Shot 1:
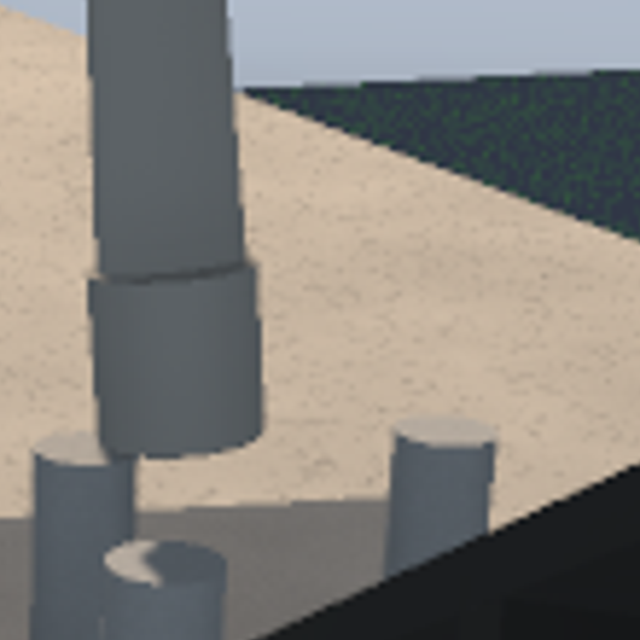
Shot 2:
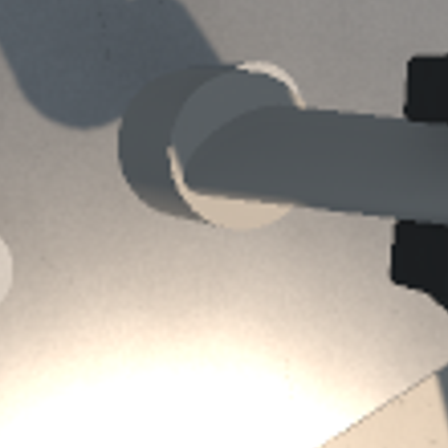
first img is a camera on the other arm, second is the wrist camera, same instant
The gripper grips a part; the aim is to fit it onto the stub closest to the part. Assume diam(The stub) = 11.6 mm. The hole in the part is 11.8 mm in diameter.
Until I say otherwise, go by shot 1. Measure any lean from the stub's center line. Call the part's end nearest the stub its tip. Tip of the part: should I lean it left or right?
Left.
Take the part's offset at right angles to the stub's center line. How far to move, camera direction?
2.0 mm toward the camera.
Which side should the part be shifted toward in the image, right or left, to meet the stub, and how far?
Left, 10.4 mm
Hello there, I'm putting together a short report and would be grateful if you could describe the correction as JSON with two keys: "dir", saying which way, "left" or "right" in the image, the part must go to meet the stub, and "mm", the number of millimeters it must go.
{"dir": "left", "mm": 10.4}
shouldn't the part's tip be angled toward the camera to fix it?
no
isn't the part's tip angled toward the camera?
yes
